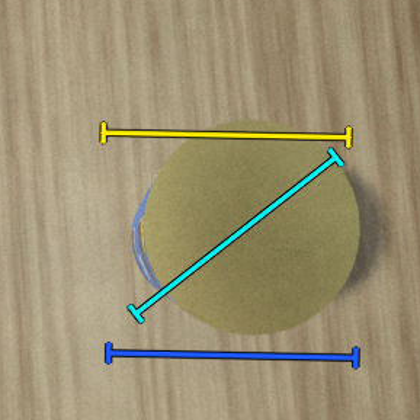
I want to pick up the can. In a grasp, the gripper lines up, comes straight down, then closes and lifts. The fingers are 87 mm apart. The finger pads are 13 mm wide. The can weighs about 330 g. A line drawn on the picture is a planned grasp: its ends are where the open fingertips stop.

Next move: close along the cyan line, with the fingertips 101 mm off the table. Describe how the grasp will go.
It's held firmly, and lifts cleanly.
